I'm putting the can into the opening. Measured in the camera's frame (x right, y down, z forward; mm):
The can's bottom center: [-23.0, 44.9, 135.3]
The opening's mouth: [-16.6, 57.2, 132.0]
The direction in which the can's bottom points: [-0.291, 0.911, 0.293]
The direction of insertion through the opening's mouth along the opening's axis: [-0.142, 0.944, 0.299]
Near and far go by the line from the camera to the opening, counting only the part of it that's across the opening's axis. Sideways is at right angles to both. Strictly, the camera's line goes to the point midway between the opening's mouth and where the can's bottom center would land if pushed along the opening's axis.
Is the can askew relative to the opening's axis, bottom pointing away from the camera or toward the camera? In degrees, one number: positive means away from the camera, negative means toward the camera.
+1
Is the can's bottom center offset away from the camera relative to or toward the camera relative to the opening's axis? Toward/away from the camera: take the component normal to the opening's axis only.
Away
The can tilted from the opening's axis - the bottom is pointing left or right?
Left
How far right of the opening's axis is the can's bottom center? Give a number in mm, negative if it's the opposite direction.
-7.4
